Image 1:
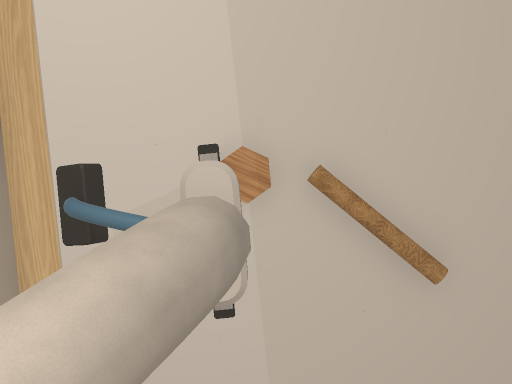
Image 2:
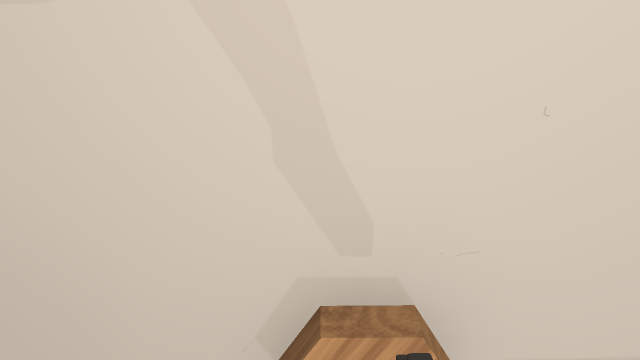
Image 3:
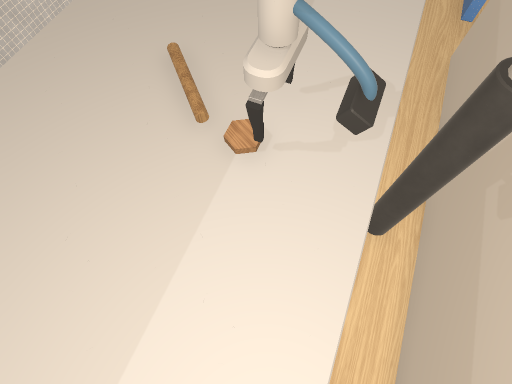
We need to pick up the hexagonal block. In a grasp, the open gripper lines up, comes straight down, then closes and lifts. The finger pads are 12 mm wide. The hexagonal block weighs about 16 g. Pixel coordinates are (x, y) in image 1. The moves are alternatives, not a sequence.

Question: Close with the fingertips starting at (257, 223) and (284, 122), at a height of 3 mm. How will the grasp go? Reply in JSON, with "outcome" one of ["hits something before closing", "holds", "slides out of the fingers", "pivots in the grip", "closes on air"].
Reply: {"outcome": "slides out of the fingers"}

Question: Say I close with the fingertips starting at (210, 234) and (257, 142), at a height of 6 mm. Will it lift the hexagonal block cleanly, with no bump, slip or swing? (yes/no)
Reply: yes

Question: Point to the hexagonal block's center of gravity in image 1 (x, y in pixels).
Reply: (245, 174)

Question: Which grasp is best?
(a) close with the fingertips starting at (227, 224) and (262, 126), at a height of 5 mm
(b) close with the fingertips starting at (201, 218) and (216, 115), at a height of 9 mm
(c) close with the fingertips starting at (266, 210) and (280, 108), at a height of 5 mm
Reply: (a)

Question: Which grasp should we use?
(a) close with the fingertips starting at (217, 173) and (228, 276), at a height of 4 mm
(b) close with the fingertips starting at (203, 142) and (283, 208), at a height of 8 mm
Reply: (b)

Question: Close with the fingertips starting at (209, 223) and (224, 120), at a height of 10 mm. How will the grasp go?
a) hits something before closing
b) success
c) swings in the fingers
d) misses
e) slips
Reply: e
